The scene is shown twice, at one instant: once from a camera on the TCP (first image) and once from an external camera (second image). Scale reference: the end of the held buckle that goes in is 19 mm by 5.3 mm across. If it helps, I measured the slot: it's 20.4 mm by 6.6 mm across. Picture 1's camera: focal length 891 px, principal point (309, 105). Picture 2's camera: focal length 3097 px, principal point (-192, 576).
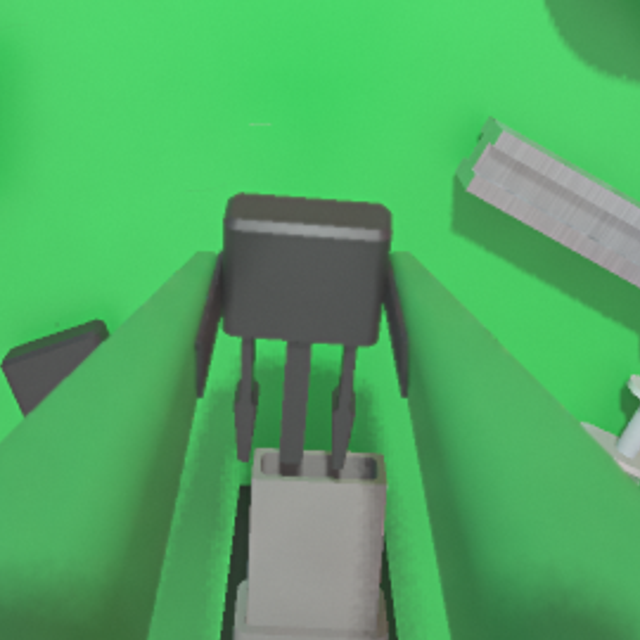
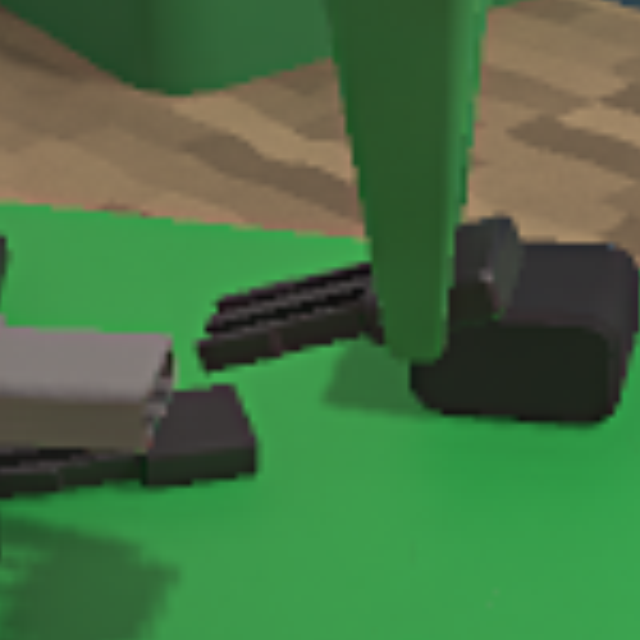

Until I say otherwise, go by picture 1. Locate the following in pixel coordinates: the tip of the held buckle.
(291, 451)
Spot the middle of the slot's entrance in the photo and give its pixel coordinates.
(319, 466)
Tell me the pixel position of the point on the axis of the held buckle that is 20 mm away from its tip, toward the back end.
(297, 362)
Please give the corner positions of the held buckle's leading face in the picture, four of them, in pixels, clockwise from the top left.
(241, 434), (343, 442), (343, 469), (237, 461)
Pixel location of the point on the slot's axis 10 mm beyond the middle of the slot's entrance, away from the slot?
(322, 413)
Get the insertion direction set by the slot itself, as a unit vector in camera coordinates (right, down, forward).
[-0.05, 0.98, 0.19]
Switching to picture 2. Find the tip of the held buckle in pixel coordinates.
(211, 335)
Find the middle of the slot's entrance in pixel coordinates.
(159, 393)
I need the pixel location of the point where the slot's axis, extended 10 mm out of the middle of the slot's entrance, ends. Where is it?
(221, 396)
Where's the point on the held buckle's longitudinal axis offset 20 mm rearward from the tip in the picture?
(330, 306)
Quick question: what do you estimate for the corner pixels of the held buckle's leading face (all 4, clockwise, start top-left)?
(217, 297), (228, 326), (204, 374), (193, 345)
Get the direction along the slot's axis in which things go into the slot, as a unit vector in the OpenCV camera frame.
[-0.95, -0.07, 0.31]
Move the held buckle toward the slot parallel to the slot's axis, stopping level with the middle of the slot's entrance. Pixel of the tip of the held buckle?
(163, 333)
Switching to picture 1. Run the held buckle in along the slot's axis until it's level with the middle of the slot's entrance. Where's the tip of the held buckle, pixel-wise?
(289, 493)
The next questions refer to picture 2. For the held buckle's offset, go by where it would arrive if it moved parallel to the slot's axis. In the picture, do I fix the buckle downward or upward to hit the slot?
Fix it downward in the picture.
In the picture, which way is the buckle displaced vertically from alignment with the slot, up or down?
Up
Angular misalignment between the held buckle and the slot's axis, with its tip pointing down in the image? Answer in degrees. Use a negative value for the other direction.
+16
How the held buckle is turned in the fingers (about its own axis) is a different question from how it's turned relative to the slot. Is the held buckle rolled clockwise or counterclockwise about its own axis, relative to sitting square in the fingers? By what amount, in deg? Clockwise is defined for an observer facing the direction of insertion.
3 deg clockwise
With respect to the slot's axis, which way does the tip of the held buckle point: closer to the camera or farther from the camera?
farther
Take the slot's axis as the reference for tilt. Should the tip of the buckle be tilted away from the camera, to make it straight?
No
